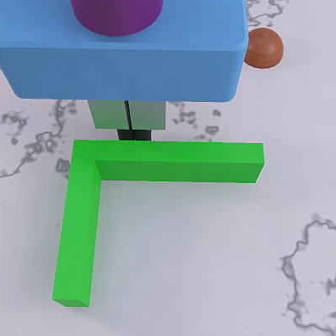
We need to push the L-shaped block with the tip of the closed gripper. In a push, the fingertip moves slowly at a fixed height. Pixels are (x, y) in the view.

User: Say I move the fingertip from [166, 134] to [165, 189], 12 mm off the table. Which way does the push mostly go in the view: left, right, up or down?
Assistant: down

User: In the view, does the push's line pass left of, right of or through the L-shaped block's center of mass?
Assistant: Right of it

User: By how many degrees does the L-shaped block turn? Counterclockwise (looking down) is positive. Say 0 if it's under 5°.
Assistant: -17
